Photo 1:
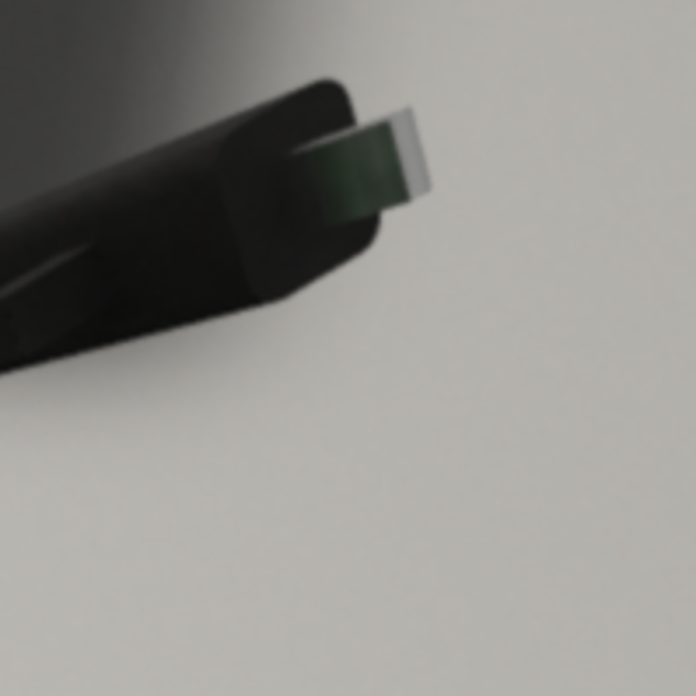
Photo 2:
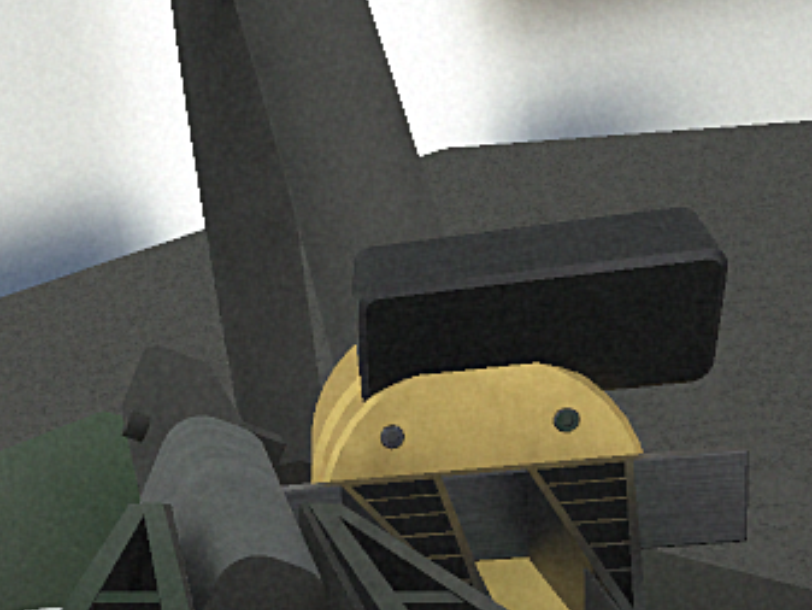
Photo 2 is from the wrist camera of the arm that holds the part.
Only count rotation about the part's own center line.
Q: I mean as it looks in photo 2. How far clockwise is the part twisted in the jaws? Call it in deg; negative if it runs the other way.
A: 20.4
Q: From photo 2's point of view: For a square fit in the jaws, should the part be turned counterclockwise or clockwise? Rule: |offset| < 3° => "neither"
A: counterclockwise
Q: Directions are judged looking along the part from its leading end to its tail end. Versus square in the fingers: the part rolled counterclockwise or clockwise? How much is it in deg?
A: counterclockwise, 20.4°
